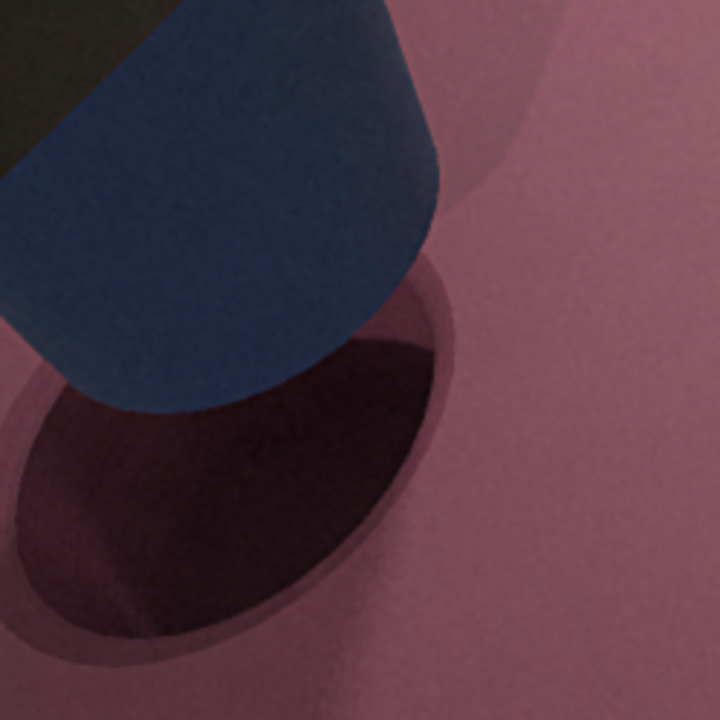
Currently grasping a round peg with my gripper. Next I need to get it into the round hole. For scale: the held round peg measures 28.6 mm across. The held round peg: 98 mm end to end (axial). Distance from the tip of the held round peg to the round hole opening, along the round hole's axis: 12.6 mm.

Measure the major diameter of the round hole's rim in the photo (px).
493 px
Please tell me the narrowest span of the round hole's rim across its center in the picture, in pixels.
313 px
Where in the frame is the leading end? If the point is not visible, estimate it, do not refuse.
(258, 235)
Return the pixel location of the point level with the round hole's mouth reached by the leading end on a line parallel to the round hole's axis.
(295, 296)
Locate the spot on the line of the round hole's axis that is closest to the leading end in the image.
(188, 352)
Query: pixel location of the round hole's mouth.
(233, 408)
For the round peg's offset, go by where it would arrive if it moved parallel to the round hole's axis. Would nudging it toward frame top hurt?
Yes
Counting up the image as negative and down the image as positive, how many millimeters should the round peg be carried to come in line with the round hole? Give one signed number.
+9 mm
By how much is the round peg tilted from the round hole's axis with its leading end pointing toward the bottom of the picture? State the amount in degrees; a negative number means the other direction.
0.0
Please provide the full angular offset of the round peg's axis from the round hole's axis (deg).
0.0°
